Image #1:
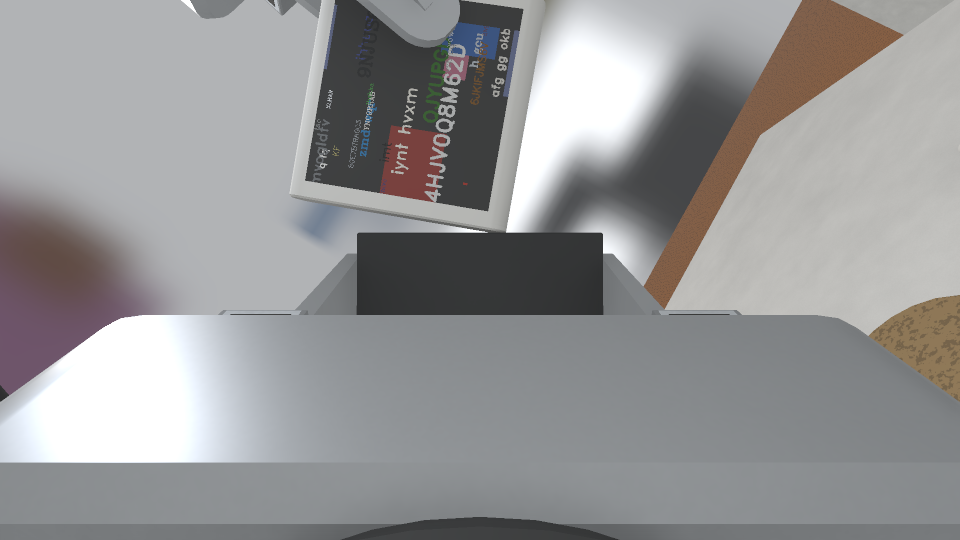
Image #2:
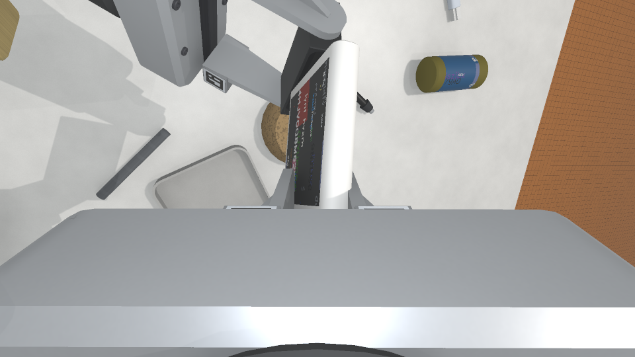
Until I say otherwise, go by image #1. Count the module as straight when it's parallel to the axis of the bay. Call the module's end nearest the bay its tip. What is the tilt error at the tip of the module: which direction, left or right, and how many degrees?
Left, 10°
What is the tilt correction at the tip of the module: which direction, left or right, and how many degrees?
Right, 10°
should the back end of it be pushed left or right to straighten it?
left
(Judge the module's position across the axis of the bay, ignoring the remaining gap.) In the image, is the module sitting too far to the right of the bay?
No
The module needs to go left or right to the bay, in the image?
Right
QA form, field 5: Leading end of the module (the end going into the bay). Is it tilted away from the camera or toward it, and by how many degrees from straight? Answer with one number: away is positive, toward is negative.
3°
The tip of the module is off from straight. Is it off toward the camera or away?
away
